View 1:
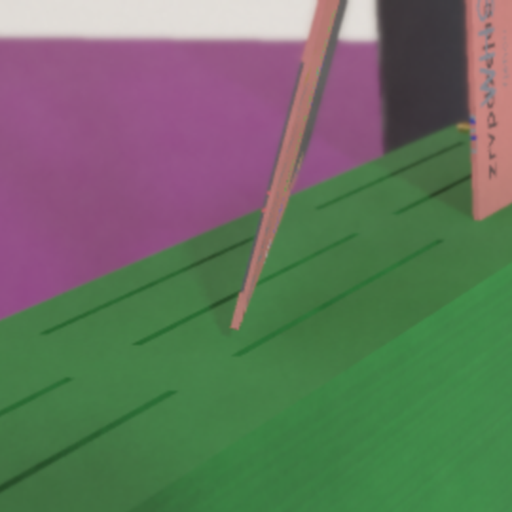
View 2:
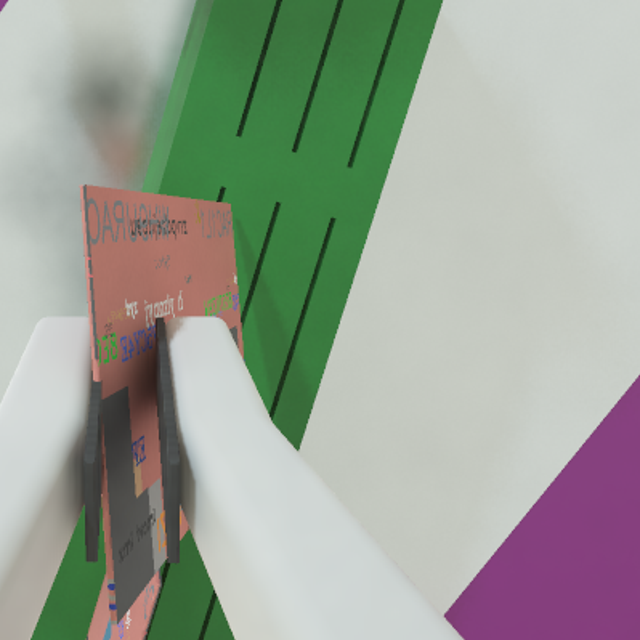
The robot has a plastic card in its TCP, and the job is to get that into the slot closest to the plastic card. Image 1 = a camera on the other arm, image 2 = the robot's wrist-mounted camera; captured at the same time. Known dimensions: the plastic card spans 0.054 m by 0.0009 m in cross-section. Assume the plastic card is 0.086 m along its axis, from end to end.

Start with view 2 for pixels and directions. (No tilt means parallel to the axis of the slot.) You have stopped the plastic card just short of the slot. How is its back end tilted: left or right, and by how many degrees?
Left, 21°
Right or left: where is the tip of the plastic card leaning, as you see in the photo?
right
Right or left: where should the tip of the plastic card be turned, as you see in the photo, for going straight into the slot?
left
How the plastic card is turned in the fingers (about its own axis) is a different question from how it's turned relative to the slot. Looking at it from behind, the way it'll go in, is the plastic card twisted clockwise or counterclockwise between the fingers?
counterclockwise
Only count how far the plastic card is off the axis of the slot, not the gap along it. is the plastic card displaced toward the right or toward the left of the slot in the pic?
toward the left
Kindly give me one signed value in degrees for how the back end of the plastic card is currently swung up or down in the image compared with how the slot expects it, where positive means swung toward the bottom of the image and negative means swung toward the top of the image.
-9°
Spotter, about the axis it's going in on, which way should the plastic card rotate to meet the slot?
Clockwise
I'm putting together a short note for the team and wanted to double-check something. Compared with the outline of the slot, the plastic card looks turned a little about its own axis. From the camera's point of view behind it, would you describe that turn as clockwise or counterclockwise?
Counterclockwise
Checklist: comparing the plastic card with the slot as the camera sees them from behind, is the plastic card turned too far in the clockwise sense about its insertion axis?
No
